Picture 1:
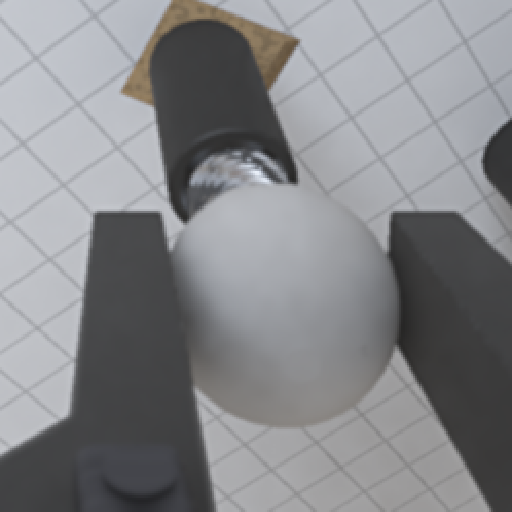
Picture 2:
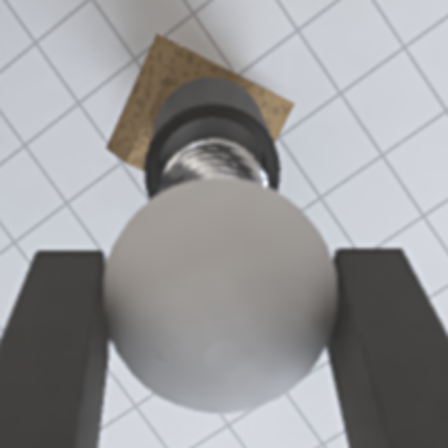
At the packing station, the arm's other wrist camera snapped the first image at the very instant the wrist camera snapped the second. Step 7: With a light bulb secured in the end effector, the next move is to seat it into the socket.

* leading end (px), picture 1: (236, 194)
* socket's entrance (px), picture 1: (233, 186)
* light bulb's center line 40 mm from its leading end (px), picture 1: (298, 355)
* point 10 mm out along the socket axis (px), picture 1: (244, 229)
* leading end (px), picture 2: (213, 187)
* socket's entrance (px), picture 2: (212, 174)
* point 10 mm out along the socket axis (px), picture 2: (213, 189)
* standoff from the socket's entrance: 3.5 mm
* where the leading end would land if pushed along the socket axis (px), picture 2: (212, 182)
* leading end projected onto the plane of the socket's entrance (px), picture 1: (232, 180)
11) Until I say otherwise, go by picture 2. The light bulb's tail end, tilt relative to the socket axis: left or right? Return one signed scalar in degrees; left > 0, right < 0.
-1
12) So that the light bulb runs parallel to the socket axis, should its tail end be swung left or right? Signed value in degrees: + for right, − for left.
-1
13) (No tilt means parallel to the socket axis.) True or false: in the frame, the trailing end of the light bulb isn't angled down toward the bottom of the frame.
False
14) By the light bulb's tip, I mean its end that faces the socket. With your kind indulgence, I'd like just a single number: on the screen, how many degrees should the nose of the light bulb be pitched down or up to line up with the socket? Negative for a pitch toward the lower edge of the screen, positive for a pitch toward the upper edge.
-12°
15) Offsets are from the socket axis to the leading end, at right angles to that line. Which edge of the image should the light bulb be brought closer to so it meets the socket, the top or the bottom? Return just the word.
top
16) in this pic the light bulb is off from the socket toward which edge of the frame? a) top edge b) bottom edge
b
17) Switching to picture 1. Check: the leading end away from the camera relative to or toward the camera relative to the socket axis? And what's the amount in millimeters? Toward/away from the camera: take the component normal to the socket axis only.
toward, 1.1 mm
